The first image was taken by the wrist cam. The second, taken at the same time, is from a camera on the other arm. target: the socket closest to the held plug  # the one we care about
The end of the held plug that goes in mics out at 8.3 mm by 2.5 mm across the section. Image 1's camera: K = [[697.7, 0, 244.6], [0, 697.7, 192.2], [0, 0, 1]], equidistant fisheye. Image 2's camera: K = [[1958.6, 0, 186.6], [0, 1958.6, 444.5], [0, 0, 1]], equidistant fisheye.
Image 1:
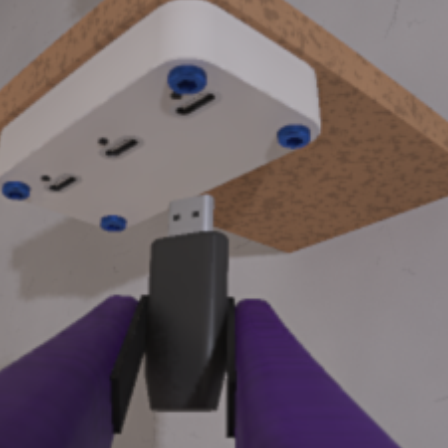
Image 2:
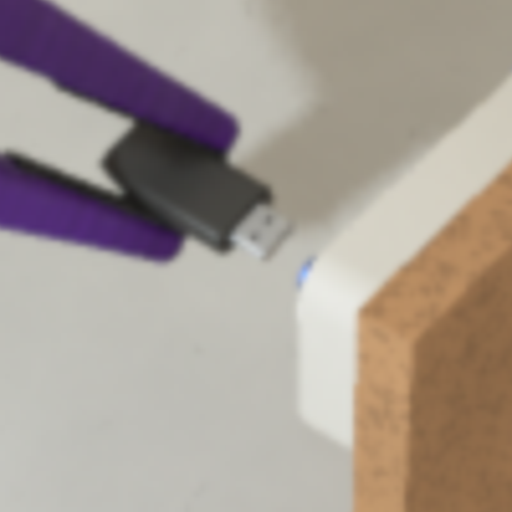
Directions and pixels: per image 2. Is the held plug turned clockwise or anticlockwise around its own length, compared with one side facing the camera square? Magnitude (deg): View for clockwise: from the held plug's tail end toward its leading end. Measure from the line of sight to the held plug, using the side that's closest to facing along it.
Hard to tell from this view: probably between 10 degrees clockwise and 35 degrees anticlockwise. I'd look again from closer, or from another side.
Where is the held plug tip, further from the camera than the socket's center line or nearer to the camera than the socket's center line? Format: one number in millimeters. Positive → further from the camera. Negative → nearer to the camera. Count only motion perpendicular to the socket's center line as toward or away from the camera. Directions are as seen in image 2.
5
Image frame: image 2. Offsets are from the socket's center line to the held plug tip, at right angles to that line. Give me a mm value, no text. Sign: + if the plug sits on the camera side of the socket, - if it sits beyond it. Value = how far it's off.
-5
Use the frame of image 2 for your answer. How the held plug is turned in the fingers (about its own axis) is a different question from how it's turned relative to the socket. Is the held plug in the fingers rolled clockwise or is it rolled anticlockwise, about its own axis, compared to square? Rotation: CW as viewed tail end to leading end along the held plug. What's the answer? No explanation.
Anticlockwise
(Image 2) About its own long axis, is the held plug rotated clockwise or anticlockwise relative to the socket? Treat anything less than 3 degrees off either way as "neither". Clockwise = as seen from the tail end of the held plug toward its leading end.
Clockwise
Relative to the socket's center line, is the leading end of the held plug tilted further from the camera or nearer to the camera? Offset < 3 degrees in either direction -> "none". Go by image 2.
none
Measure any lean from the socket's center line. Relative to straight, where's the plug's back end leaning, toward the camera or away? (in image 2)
It's leaning away from the camera.
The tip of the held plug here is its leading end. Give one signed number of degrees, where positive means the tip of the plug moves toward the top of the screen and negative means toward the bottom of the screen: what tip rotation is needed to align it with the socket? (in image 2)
3
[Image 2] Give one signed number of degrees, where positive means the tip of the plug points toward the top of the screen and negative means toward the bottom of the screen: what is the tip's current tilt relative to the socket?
-3
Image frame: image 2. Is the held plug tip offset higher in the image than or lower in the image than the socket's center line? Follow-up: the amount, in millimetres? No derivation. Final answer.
2 mm higher
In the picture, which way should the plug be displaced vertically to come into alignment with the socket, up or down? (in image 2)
Down
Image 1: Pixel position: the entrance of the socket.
(195, 104)
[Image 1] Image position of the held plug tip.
(191, 199)
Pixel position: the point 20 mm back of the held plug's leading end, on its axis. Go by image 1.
(186, 317)
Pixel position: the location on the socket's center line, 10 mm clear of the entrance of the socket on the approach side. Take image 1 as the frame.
(194, 155)
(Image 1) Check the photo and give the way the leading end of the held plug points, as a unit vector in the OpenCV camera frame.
[0.01, -0.92, 0.39]
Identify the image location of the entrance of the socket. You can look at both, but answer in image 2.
(341, 288)
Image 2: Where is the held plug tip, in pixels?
(279, 242)
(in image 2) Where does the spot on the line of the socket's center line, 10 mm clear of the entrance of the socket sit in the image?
(289, 259)
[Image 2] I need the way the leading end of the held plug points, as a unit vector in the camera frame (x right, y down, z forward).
[0.72, 0.51, -0.46]
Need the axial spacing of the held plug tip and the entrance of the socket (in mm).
15
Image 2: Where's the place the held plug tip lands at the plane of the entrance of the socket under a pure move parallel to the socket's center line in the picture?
(358, 286)
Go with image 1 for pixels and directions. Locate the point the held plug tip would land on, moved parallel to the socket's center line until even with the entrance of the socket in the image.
(191, 120)
